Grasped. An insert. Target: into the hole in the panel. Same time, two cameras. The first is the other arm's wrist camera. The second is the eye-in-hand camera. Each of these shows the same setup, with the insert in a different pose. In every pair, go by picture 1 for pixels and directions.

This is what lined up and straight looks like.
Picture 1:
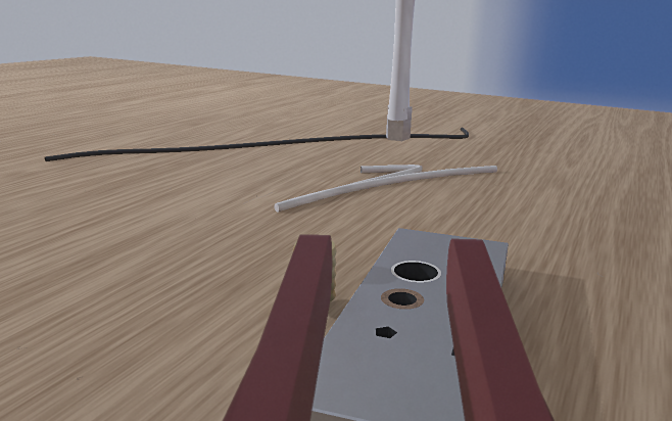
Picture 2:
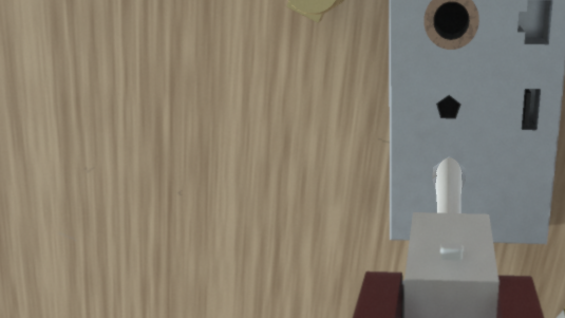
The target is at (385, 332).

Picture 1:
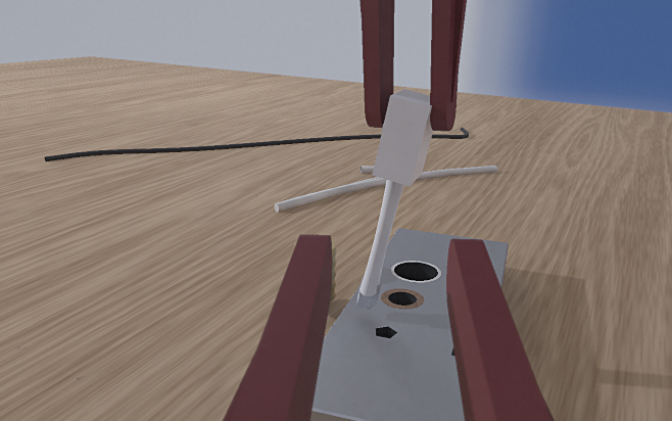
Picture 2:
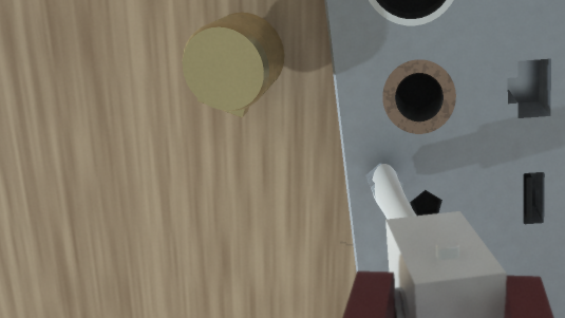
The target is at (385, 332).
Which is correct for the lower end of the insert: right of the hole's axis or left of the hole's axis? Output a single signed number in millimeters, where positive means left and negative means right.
7.1

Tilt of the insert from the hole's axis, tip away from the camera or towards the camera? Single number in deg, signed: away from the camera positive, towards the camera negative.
2

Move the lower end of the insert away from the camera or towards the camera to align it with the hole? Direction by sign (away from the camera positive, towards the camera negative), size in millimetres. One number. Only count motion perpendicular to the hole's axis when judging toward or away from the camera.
-10.7

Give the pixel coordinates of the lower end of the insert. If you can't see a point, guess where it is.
(365, 304)

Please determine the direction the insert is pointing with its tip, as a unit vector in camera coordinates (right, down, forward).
[-0.20, 0.88, 0.43]

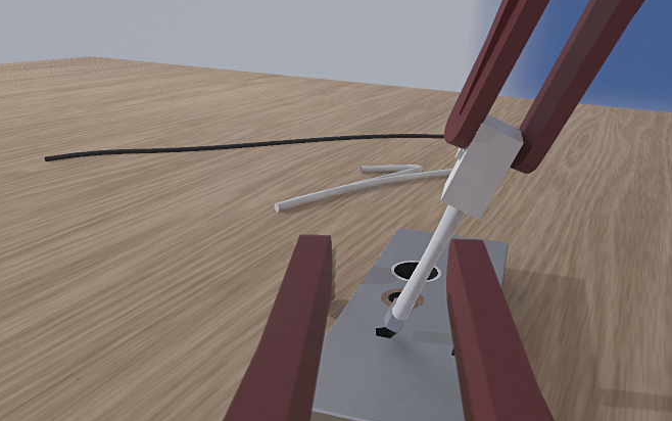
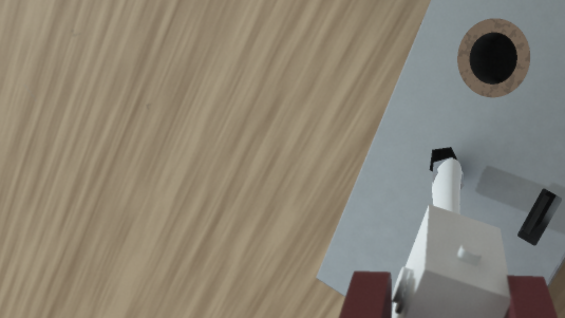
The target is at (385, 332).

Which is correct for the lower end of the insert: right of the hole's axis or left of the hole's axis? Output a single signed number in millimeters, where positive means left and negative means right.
-2.2

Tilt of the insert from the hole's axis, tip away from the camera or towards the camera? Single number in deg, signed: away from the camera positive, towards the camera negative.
3

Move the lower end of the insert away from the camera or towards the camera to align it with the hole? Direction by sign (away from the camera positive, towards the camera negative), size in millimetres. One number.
1.0

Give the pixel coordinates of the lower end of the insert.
(392, 325)

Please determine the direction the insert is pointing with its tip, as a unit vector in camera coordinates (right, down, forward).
[-0.39, 0.81, 0.43]

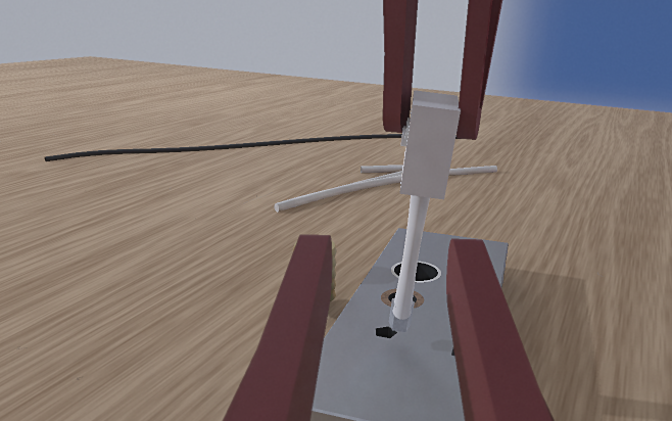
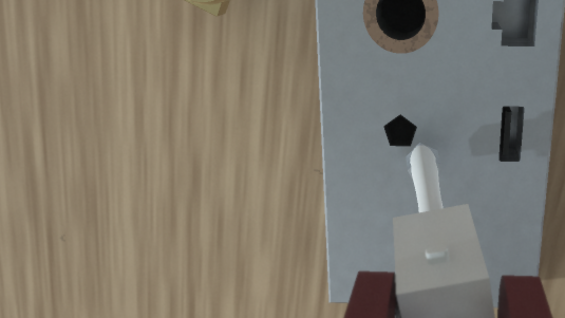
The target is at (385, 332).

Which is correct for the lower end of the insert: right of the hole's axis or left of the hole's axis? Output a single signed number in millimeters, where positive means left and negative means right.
-4.2

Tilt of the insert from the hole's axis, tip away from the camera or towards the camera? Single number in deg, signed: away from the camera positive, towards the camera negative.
4

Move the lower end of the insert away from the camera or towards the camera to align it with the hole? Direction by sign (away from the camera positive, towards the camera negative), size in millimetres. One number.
5.2

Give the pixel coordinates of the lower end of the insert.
(399, 326)

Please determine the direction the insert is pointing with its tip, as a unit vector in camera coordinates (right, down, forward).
[-0.10, 0.88, 0.46]

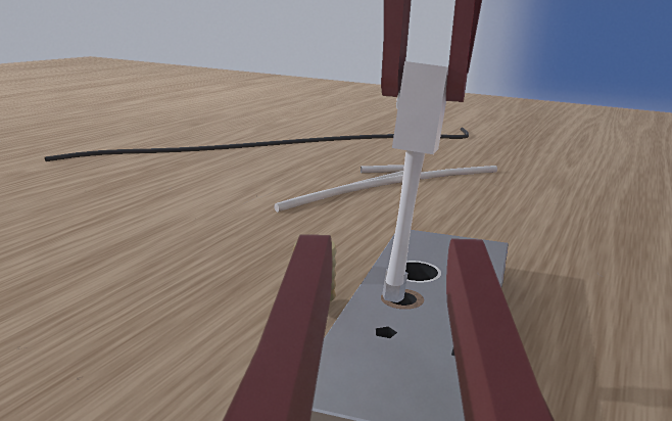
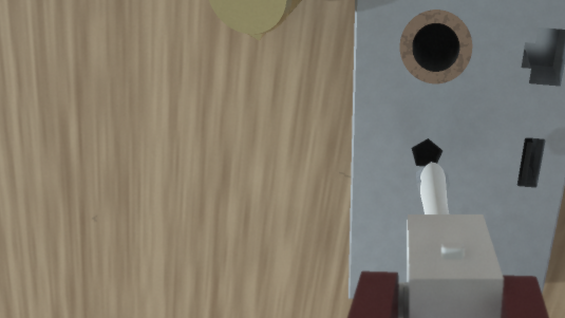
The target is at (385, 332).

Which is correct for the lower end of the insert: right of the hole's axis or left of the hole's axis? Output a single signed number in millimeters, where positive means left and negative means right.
-1.5

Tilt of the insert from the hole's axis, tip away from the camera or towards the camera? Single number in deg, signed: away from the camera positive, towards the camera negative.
-7

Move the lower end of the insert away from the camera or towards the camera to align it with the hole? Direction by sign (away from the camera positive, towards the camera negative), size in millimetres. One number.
0.3

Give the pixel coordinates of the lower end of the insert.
(392, 298)

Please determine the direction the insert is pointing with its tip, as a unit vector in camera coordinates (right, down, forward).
[-0.13, 0.95, 0.28]
